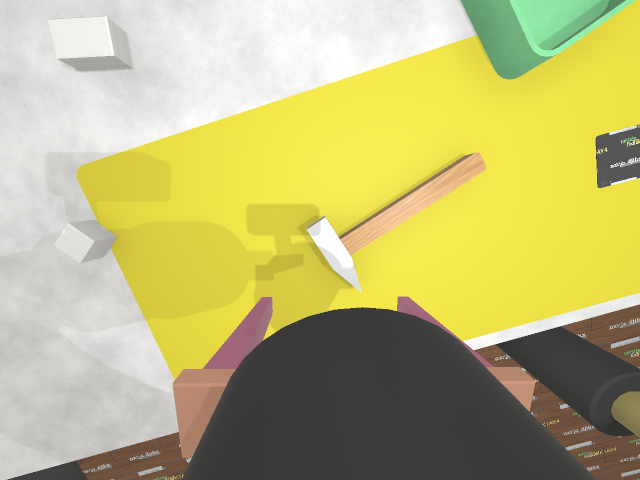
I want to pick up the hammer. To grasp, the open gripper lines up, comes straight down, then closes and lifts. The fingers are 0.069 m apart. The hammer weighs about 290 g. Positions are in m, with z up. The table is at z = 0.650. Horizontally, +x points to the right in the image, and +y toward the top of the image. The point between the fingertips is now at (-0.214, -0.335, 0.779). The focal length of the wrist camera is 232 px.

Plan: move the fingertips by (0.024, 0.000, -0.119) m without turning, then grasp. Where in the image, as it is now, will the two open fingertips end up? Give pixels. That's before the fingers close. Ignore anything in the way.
(316, 253) and (381, 253)

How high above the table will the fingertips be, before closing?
0.010 m

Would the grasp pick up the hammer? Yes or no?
Yes

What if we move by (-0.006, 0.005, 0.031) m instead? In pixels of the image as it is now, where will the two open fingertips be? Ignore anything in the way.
(243, 328) and (408, 327)

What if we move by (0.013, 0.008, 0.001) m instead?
(296, 292) and (422, 291)
